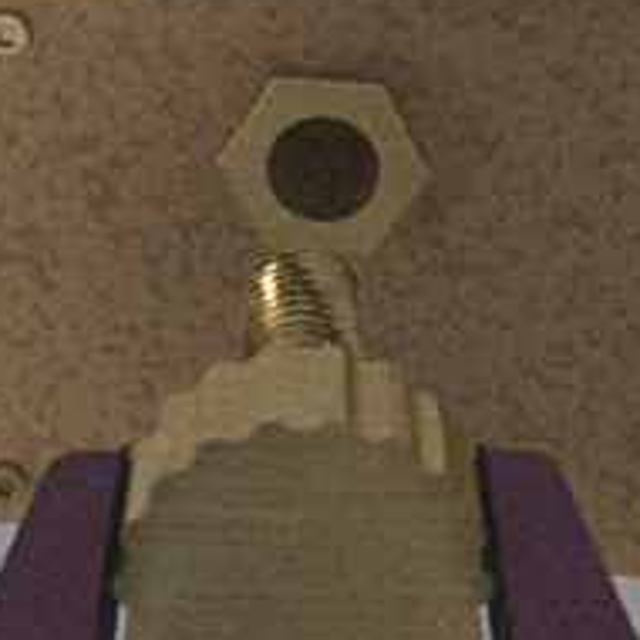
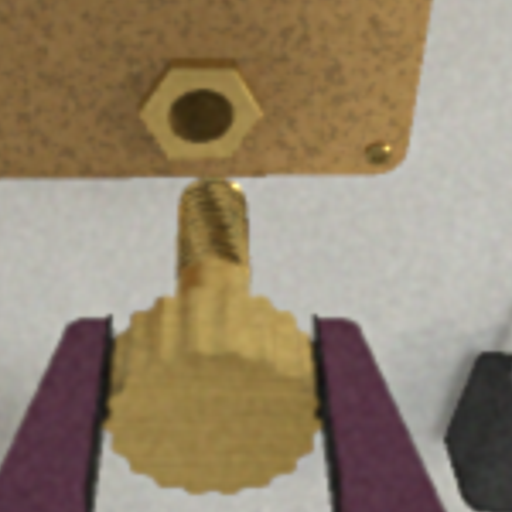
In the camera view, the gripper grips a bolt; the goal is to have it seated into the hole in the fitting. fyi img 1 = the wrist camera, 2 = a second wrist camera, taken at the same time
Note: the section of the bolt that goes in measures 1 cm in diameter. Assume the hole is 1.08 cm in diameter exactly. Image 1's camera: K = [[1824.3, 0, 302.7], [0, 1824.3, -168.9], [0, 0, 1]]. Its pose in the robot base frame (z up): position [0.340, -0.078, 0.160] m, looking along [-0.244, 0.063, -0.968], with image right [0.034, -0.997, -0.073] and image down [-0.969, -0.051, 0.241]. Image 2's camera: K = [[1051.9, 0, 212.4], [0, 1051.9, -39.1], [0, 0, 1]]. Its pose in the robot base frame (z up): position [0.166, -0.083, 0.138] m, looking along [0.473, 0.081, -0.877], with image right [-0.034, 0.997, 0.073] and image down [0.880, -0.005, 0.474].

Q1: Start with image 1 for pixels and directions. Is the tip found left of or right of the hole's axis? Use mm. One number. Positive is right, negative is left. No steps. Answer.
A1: -0.1

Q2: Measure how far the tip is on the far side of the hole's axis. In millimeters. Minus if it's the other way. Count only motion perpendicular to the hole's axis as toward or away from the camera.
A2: 1.5

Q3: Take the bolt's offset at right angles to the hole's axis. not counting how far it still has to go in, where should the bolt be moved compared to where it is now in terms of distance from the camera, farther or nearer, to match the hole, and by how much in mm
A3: nearer, 1.5 mm

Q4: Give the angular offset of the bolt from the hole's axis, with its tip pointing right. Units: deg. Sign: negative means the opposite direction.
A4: -4

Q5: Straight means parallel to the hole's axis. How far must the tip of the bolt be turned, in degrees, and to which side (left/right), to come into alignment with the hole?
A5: 4 degrees, right

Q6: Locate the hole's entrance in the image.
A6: (323, 169)

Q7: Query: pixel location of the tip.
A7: (303, 298)

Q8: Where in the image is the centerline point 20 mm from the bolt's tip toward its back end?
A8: (303, 435)

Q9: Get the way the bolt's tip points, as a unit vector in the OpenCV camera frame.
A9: [0.00, -0.25, 0.97]

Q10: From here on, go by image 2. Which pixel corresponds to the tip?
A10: (212, 201)

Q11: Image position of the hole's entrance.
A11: (201, 116)

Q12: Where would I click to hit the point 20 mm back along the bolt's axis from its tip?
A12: (212, 309)

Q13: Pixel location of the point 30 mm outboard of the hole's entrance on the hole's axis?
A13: (215, 250)

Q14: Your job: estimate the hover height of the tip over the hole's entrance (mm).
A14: 21.9

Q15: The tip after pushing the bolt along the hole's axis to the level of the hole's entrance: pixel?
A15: (202, 109)

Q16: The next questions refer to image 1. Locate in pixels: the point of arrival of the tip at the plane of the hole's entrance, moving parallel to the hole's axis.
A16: (320, 184)
